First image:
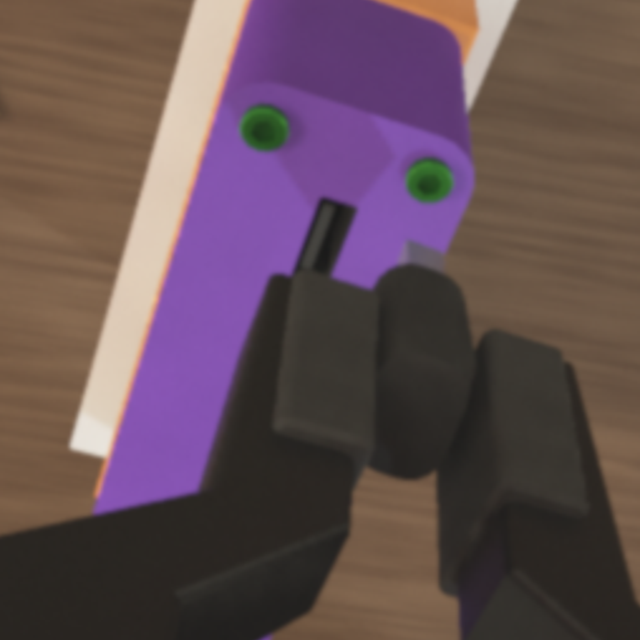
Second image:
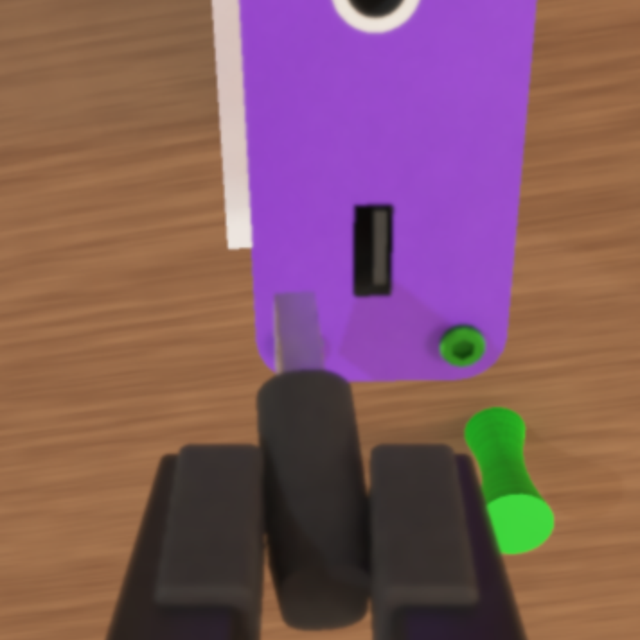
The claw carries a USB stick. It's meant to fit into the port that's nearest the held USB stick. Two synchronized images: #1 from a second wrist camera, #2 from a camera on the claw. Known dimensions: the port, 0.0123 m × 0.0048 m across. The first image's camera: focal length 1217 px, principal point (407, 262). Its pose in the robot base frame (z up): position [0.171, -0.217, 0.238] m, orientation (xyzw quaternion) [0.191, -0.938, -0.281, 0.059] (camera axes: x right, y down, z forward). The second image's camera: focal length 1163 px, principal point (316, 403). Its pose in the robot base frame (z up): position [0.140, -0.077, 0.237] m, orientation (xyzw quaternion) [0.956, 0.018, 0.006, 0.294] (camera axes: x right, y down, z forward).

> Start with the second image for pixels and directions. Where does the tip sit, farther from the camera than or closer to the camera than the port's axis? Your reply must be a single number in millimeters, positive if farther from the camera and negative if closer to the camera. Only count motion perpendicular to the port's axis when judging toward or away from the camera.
3.7
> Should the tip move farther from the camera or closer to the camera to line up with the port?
closer
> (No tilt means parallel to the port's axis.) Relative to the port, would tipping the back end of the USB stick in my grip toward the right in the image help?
No
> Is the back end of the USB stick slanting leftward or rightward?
It slants rightward.
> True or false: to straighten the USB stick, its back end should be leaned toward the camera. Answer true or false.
true
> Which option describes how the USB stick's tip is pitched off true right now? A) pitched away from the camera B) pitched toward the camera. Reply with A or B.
B
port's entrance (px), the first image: (324, 242)
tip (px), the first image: (406, 292)
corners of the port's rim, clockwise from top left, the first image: (320, 195), (358, 207), (327, 287), (290, 276)
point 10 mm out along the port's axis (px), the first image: (319, 289)
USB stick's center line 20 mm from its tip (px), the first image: (408, 355)
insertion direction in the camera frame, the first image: [0.00, -0.55, 0.83]
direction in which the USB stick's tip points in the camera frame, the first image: [-0.01, -0.29, 0.96]
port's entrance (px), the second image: (373, 251)
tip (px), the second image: (294, 328)
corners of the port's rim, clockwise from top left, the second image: (352, 204), (394, 203), (392, 296), (352, 297)
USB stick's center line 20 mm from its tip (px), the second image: (310, 471)
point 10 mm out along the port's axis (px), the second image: (376, 292)
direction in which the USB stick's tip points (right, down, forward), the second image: [-0.10, -0.77, 0.64]
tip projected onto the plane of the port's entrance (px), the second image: (295, 281)
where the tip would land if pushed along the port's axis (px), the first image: (406, 239)
